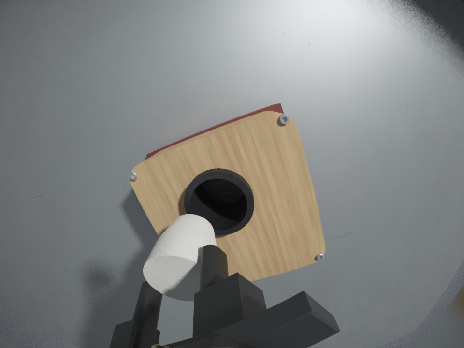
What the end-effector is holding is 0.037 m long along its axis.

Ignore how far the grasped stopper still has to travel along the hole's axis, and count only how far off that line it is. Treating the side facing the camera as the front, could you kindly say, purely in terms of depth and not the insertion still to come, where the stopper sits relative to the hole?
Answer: Behind it
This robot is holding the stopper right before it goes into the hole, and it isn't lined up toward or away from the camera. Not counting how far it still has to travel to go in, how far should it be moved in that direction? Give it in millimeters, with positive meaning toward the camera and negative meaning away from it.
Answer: +17.1 mm
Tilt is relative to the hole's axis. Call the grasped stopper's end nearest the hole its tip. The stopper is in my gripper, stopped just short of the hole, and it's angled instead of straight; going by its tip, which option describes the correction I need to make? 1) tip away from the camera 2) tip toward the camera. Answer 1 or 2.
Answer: 1
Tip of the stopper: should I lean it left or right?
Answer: Right.
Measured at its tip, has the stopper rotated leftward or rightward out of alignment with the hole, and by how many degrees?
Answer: Leftward, 4°
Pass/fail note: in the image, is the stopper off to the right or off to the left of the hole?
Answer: Off to the left
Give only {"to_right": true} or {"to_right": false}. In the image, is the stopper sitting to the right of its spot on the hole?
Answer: {"to_right": false}
